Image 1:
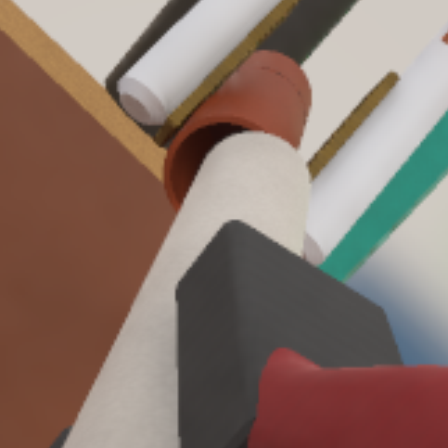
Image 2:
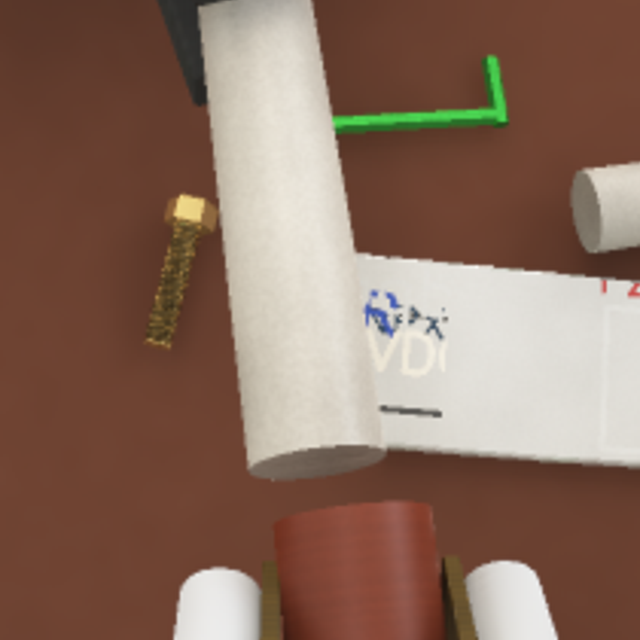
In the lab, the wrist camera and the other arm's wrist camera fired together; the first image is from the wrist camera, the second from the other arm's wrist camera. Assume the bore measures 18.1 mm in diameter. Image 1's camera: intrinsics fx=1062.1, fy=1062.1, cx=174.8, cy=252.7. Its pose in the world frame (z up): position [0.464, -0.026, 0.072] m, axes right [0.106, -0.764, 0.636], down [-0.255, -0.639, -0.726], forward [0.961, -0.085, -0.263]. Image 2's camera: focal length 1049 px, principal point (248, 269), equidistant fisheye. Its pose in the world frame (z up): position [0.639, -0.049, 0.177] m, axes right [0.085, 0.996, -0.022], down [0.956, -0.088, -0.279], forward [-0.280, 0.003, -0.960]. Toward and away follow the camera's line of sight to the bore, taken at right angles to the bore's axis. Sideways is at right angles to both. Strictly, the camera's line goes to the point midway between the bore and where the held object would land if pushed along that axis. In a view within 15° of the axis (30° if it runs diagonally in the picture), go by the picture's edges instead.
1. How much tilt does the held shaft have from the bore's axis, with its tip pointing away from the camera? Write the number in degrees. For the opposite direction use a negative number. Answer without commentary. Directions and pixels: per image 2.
0
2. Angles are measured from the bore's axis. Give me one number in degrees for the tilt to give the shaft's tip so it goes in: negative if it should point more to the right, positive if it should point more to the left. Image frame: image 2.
+2°
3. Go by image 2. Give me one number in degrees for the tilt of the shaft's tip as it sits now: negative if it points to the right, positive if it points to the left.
-2°
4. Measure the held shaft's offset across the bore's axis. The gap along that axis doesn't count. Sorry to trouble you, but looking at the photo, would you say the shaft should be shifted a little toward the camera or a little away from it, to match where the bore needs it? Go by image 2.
away
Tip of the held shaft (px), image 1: (254, 186)
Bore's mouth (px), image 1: (224, 177)
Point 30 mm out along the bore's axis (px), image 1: (194, 236)
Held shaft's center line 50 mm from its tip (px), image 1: (212, 321)
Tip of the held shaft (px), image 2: (317, 463)
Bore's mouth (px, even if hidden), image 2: (352, 517)
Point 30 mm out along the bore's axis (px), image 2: (327, 302)
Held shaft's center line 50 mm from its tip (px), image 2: (271, 123)
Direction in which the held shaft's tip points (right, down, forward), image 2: [0.11, 0.91, -0.40]
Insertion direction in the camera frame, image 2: [0.08, 0.92, -0.39]
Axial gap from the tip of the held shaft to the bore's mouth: 7 mm
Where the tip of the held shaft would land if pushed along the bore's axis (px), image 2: (323, 515)
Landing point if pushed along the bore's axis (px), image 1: (259, 174)
